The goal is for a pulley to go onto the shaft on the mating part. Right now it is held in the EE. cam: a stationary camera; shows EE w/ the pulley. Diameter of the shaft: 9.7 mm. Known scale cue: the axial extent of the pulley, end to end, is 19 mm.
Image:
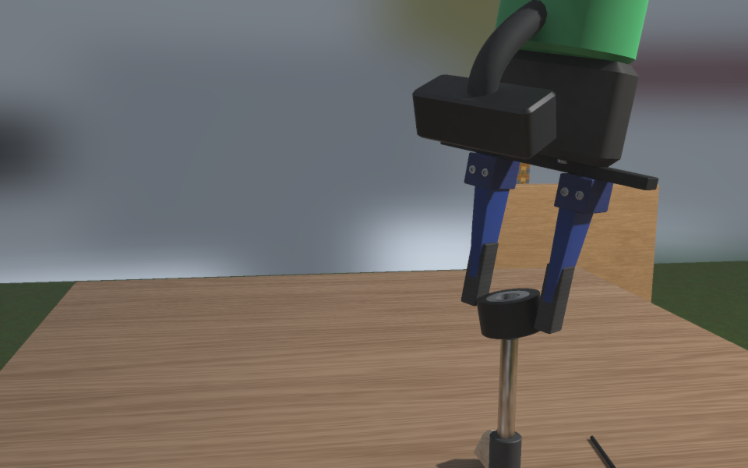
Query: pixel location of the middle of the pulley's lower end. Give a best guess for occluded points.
[512, 330]
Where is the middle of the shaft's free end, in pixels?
[509, 337]
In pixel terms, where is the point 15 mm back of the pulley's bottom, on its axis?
[508, 303]
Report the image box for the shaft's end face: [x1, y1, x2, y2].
[500, 334, 518, 340]
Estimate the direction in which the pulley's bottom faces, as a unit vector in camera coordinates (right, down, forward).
[0.17, 0.98, 0.12]
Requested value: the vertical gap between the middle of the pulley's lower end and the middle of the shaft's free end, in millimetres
4.7 mm
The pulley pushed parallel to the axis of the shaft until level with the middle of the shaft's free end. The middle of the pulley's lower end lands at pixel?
[512, 338]
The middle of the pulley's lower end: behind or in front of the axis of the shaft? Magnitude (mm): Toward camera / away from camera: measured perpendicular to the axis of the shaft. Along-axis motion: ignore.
In front, 1.7 mm
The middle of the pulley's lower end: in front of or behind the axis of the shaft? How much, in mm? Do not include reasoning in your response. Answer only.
In front, 1.7 mm
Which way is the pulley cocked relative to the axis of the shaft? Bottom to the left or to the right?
Right
